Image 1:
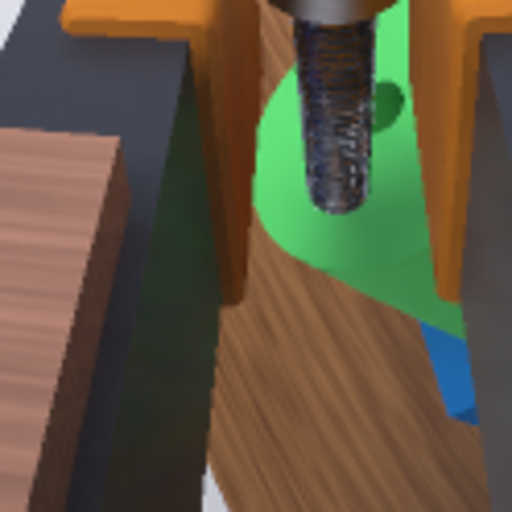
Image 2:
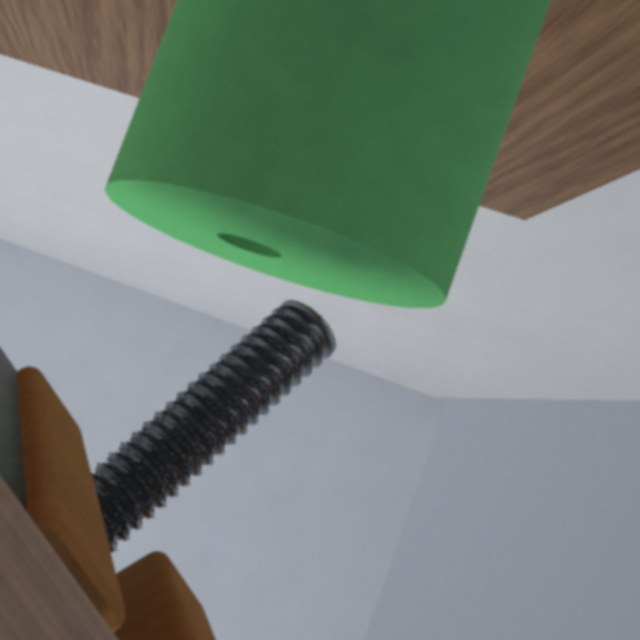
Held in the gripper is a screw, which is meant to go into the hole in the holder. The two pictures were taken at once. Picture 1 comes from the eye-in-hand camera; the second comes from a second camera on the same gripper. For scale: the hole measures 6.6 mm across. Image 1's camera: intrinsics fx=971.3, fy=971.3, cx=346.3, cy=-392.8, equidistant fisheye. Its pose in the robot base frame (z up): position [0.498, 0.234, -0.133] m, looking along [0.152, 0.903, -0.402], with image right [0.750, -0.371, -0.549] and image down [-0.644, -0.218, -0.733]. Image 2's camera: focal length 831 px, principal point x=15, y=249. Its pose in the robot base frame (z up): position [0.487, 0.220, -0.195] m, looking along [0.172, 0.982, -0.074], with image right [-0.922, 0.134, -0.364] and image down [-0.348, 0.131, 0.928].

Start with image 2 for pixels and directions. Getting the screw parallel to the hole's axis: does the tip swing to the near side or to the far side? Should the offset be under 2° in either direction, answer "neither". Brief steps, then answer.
If it were straight, the screw would be seen about 84° from end-on
It's seen about 62° from end-on
Its back end leans 84 - 62 = 22° to the near side, so its tip points to the far side
Final answer: near side
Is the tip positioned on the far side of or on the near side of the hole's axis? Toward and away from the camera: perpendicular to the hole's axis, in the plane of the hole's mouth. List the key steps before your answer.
Image 2: tip at x=309, y=325, hole at x=249, y=245
Image 1: tip at x=338, y=189, hole at x=377, y=107
Let g be the gap along the axis, d the offset away from image 2's camera, and s the offset to the right in image 2
s ≈ 7.4 mm
In image 2 it looks 4.8 mm out along the axis: 0.98 g + 0.17 d - 0.01 s = 4.8
In image 1 it looks -2.4 mm out along the axis: 0.69 g + 0.72 d + 0.08 s = -2.4
Solving: g = 6.8 mm, d = -10.7 mm
Final answer: near side
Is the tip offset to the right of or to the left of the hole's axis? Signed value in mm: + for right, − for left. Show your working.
Tip at x=309, y=325, hole at x=249, y=245
Gap along the axis ≈ 6.7 mm
Pushed straight in, it lands at x=336, y=252
Its miss has a component of 83.5 px right
Scale that way ≈ 11.25 px/mm
Offset = 83.5 / 11.25 = 7.4 mm
Final answer: 7.4
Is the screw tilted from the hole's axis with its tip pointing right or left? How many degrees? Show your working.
Tip at x=309, y=325
20 mm back along its center line: x=137, y=478
If it were straight, that would be at x=228, y=550
The difference has a component of 109.0 px left
At about 12.93 px/mm, that's 109.0 / 12.93 = 8.4 mm
Its back end leans asin(8.4 / 20) = 25° that way, so its tip points right
Final answer: 25° right
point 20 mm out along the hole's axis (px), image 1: x=263, y=14
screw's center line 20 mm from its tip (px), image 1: x=336, y=90
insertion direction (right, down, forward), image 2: [0.36, -0.93, 0.07]
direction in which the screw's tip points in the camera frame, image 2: [0.77, -0.58, 0.27]
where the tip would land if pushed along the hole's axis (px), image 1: x=376, y=213
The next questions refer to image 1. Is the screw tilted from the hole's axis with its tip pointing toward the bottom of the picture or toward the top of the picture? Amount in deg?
21° down
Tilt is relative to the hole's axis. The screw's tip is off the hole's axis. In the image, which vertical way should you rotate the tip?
Up
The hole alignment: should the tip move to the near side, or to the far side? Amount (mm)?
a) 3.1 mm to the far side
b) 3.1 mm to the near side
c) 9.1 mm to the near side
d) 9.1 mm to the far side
d
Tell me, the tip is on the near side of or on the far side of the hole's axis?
near side
